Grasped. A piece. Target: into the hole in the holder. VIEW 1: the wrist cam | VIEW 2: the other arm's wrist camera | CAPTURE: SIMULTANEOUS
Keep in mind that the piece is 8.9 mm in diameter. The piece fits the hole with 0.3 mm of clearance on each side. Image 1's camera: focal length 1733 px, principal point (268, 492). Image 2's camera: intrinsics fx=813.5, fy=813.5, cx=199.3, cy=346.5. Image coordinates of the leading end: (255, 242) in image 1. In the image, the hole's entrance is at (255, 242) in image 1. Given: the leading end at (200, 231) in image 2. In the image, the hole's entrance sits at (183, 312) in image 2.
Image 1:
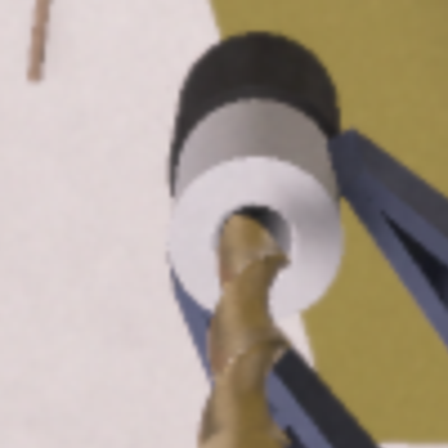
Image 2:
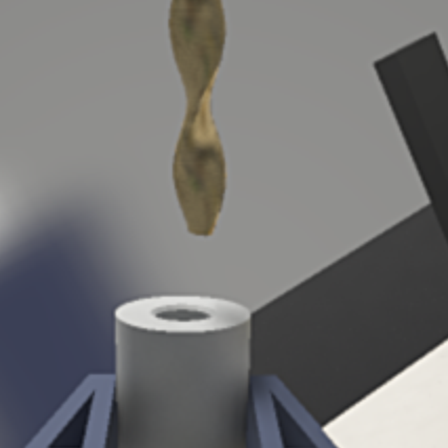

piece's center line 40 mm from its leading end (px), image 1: (246, 395)
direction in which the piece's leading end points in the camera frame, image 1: [0.02, -0.51, 0.86]
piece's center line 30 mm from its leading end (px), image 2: (197, 38)
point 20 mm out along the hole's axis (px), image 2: (184, 190)
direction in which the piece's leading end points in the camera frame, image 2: [0.02, 0.95, 0.32]
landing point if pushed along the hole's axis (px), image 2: (199, 306)
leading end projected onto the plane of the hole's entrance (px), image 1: (256, 205)
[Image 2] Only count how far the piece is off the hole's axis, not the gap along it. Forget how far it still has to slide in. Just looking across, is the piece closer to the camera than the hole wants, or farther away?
farther away
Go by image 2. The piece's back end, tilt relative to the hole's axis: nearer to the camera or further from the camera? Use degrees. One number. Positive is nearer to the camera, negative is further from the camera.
1
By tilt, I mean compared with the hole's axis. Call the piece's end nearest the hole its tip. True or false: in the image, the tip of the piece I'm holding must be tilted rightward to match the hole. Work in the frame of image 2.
False
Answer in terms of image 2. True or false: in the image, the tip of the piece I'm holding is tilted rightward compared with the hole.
True
